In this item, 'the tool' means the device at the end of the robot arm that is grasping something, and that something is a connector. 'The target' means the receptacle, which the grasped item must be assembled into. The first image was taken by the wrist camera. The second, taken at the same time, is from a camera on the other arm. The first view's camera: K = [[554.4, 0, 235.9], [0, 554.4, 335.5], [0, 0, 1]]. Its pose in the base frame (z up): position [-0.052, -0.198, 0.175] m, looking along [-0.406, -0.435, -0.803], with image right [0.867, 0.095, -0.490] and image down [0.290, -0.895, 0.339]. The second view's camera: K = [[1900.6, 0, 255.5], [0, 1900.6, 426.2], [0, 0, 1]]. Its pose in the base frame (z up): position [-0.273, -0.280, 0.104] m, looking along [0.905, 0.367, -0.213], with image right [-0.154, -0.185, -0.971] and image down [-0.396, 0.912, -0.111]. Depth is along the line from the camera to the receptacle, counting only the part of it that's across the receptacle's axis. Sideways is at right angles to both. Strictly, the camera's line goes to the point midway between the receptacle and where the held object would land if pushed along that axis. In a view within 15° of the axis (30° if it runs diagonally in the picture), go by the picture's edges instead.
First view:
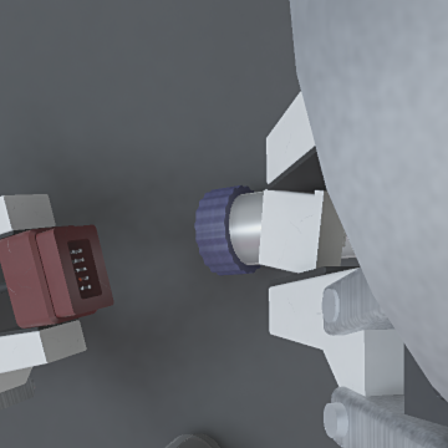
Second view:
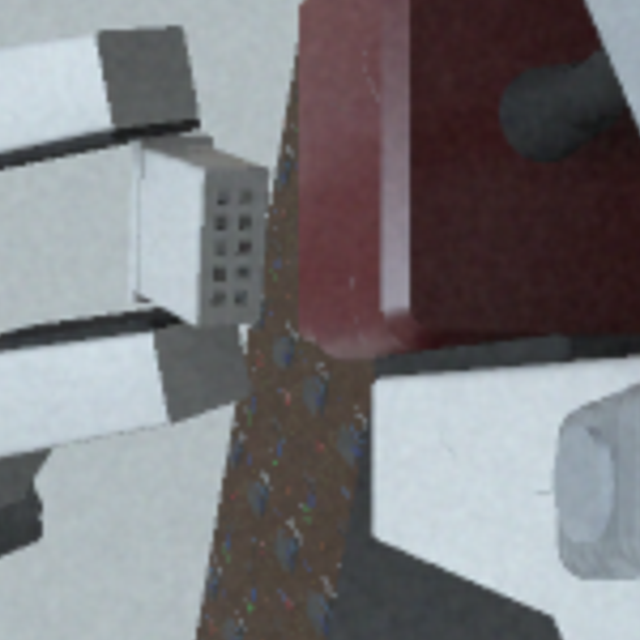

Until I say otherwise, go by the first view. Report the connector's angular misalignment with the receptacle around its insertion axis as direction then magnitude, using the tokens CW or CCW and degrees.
CW 3
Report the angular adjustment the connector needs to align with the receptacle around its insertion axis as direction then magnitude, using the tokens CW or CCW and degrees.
CCW 3
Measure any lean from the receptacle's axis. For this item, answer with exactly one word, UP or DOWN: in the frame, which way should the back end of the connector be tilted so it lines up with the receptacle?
UP
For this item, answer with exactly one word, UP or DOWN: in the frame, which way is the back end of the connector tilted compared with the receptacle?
DOWN
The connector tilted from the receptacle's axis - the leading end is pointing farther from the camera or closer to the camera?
Farther
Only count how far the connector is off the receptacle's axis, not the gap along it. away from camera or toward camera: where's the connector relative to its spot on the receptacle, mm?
away from camera, 2 mm
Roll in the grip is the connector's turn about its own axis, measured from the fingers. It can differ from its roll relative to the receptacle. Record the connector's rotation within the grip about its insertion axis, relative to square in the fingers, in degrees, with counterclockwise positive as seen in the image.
+8°
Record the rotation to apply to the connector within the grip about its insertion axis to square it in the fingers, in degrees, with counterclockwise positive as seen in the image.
-8°
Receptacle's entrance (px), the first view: (85, 268)
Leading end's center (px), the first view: (272, 226)
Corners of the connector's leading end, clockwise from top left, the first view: (262, 189), (287, 189), (281, 261), (257, 264)
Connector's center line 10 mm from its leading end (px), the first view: (308, 232)
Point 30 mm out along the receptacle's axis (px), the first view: (168, 249)
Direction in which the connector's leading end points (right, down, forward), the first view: [-0.69, -0.25, 0.68]
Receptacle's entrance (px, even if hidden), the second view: (405, 172)
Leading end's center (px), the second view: (232, 248)
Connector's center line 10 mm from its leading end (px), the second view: (188, 227)
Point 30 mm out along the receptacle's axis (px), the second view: (289, 220)
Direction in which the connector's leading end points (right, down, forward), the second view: [0.45, 0.29, -0.84]
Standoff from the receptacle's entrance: 58 mm
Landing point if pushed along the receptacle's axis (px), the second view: (430, 169)
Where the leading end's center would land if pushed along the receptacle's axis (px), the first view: (90, 268)
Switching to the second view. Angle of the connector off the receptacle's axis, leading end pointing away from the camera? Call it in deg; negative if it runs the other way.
7
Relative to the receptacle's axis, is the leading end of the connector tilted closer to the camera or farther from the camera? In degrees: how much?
7 degrees farther
